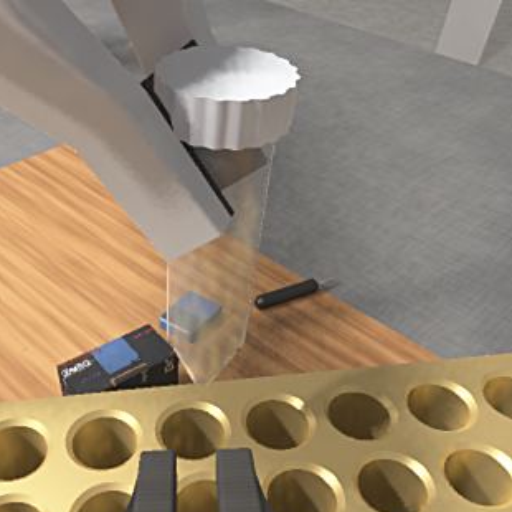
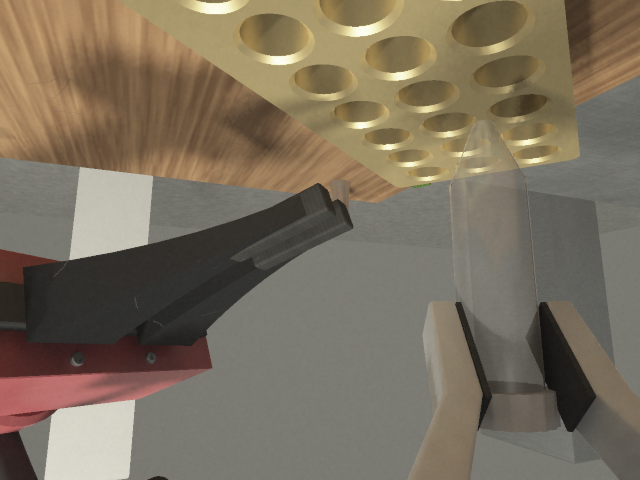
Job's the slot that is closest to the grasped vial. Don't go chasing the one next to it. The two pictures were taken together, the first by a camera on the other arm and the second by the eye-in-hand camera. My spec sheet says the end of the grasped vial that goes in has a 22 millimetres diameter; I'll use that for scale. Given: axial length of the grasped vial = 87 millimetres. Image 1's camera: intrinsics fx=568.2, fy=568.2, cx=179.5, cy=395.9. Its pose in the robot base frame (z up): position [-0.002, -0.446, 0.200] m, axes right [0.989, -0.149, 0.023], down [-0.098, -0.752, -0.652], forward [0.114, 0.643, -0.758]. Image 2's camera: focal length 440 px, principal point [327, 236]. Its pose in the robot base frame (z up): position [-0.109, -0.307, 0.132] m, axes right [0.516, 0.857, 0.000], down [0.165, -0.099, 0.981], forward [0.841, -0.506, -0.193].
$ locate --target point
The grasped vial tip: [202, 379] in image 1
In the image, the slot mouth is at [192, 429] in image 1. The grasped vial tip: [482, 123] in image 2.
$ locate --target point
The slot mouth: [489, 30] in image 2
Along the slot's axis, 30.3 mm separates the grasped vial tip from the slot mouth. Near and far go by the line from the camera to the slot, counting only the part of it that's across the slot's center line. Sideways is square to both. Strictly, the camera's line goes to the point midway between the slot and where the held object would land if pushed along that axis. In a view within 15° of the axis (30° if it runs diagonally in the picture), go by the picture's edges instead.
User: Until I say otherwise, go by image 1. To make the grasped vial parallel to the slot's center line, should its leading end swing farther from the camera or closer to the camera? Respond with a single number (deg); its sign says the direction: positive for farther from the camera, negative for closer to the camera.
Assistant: 0.0

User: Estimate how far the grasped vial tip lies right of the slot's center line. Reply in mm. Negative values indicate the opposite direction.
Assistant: 1.9

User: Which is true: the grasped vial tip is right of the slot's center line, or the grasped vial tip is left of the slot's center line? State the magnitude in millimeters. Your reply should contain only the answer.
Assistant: 1.9 mm right

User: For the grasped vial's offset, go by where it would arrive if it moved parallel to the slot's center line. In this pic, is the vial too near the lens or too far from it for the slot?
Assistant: Too near

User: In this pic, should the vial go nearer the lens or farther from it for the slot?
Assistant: Farther
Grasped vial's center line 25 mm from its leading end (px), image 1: [207, 317]
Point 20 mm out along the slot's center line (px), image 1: [195, 392]
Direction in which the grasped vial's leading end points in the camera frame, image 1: [-0.02, 0.65, 0.76]
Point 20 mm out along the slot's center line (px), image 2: [493, 88]
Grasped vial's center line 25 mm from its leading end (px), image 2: [488, 201]
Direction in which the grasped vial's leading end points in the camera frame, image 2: [0.00, -0.98, 0.19]
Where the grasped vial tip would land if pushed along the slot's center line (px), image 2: [476, 36]
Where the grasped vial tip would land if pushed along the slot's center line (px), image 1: [197, 438]

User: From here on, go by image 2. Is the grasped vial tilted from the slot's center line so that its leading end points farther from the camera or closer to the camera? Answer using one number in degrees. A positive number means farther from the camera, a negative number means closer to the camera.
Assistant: 0.0
